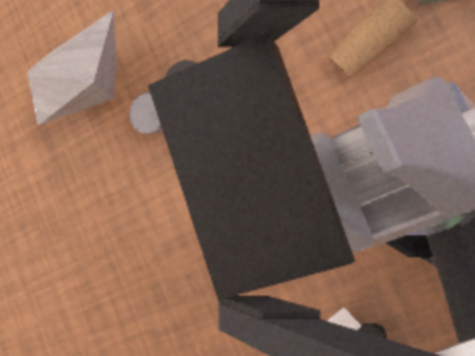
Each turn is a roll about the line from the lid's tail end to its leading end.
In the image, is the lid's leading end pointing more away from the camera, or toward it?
Away
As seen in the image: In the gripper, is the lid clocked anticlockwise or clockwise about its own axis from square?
Anticlockwise
